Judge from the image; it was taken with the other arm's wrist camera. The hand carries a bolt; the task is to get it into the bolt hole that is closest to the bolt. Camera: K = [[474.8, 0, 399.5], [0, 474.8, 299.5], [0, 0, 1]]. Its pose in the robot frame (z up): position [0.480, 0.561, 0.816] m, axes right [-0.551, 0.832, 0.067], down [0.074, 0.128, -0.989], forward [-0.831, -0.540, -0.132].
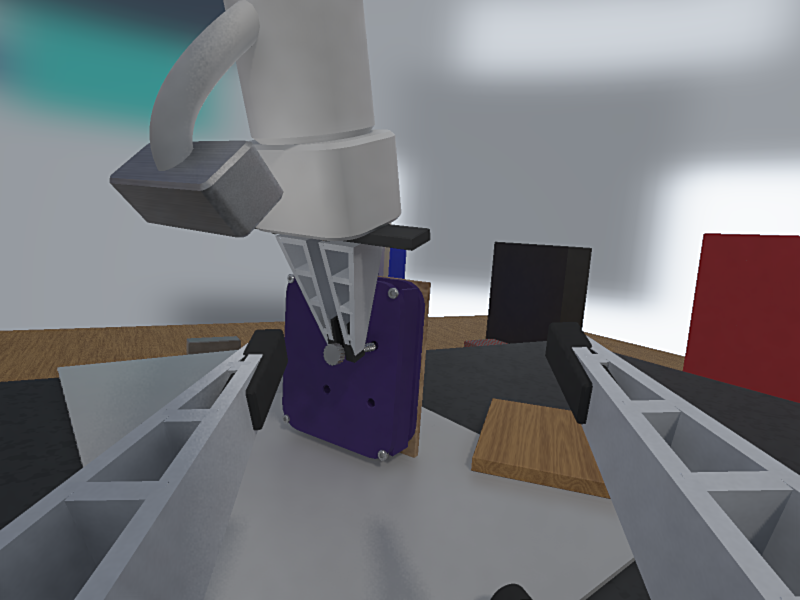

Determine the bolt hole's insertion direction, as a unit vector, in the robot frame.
[-1.00, 0.00, 0.00]

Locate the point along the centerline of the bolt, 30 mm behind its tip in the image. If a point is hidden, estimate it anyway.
[340, 352]

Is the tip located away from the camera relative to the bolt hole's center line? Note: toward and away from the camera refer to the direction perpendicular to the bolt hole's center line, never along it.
Yes

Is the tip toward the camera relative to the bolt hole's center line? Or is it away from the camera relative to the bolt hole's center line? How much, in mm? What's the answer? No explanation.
Away, 1.2 mm

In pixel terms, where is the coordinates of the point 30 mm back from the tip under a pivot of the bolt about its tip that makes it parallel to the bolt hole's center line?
[340, 354]

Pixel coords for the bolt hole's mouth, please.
[374, 345]

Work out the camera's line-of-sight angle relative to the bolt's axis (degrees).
37°

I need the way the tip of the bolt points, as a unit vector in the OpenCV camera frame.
[0.55, -0.03, 0.83]

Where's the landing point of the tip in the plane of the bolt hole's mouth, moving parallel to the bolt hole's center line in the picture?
[372, 346]

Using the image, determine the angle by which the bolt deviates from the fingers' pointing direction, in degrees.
69°

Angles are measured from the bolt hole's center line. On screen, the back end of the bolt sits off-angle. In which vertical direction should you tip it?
Down

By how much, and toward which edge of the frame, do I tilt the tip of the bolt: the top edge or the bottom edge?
2° toward the top edge

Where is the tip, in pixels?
[372, 346]
